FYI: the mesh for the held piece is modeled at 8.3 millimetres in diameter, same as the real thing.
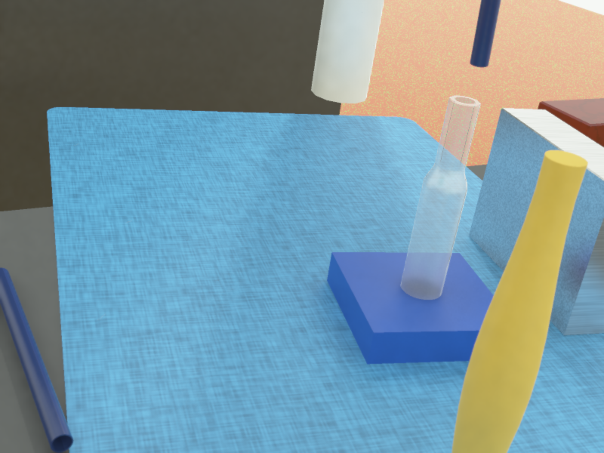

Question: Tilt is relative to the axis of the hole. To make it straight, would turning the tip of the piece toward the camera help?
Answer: Yes

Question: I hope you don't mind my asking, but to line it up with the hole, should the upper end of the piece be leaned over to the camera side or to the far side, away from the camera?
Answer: Far side

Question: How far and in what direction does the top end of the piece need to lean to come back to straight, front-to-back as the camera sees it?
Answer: 8° away from the camera

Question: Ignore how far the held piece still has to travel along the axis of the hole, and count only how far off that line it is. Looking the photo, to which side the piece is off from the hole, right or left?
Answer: Right

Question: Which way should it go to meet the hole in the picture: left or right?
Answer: Left

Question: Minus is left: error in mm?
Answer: 2 mm

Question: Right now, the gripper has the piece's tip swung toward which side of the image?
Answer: Right

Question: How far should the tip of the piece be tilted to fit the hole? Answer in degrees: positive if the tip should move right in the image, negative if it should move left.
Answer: -3°

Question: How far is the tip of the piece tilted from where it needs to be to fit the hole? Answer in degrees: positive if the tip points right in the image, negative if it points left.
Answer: +3°

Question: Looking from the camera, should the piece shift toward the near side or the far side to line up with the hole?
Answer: Near side

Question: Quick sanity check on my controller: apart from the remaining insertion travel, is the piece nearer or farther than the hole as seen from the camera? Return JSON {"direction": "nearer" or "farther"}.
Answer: {"direction": "farther"}
